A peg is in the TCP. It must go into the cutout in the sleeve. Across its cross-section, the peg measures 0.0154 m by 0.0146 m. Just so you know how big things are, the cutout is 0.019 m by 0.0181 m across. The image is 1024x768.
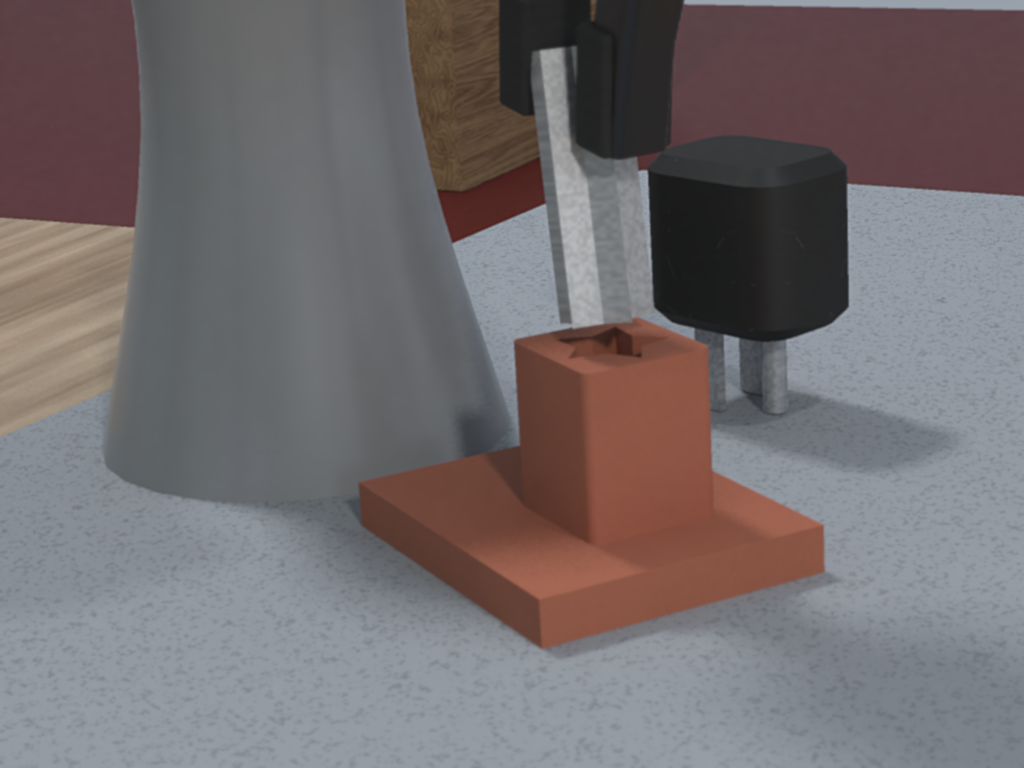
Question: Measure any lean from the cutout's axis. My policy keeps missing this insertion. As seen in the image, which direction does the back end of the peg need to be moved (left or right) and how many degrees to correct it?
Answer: Right, 4 degrees

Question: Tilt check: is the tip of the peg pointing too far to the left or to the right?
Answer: right

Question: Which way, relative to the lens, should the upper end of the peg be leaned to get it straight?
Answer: Toward the lens

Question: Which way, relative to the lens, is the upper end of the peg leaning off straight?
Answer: Away from the lens
